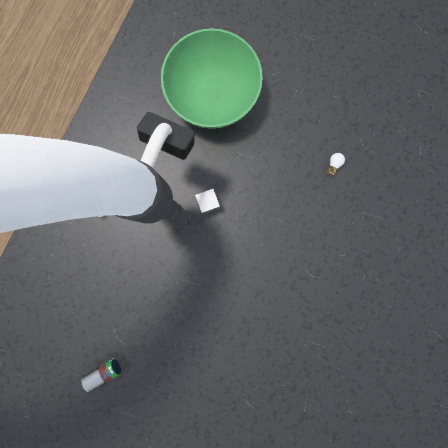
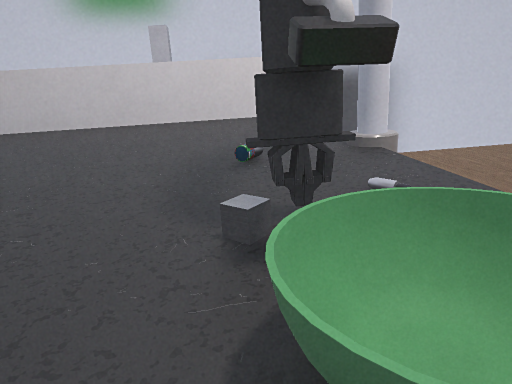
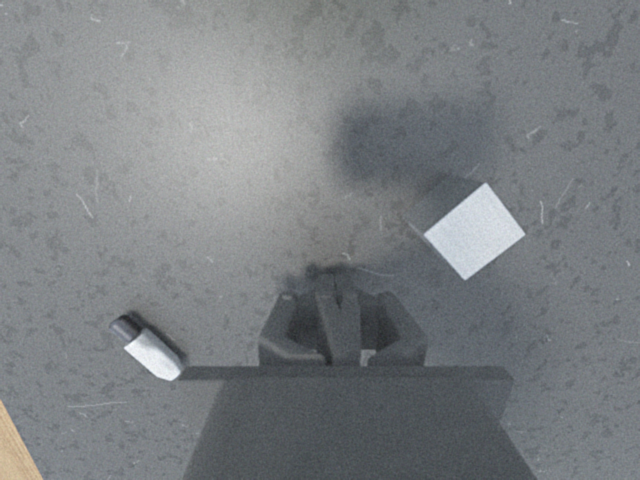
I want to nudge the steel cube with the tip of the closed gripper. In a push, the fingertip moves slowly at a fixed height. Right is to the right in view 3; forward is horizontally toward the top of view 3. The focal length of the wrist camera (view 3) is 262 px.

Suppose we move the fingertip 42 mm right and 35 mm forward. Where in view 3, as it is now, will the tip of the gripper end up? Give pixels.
(426, 225)

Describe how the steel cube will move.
It slides, and turns clockwise by about 35° (seen from above).
